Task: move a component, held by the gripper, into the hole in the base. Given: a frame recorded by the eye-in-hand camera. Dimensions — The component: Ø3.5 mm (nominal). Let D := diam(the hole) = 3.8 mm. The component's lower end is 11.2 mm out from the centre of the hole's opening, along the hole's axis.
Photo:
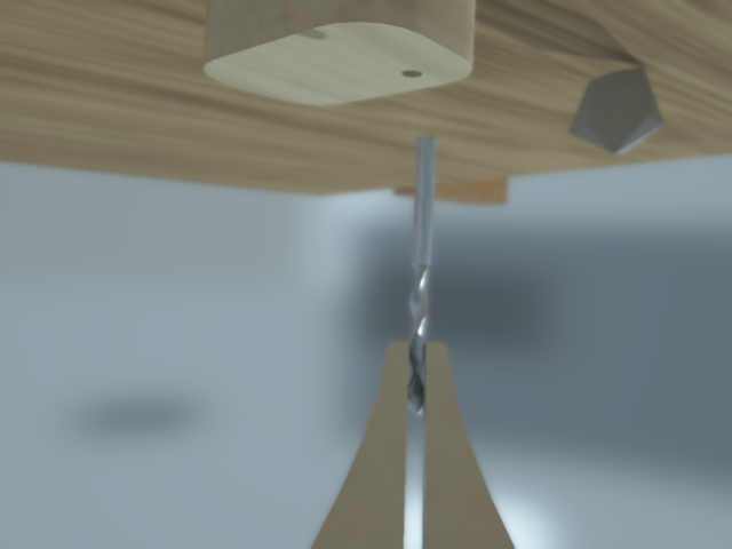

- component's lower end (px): (427, 135)
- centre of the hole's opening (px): (411, 74)
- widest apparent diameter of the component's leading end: 21 px
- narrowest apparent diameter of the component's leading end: 1 px
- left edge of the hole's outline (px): (400, 73)
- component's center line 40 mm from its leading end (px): (416, 360)
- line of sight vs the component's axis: 86.9°
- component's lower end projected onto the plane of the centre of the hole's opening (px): (429, 69)
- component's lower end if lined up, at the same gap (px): (408, 138)

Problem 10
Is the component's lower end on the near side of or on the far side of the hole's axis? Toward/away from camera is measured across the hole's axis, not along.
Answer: near side

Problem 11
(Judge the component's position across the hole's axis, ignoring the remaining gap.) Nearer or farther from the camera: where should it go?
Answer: farther

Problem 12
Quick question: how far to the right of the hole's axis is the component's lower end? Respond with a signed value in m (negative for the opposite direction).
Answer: 0.0032

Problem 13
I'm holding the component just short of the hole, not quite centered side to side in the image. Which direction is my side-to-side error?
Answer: Rightward.

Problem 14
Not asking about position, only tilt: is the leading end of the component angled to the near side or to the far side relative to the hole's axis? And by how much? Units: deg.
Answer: near side, 8.5°

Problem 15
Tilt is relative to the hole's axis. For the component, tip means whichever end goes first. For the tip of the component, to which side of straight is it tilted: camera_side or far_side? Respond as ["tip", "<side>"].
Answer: ["tip", "camera_side"]
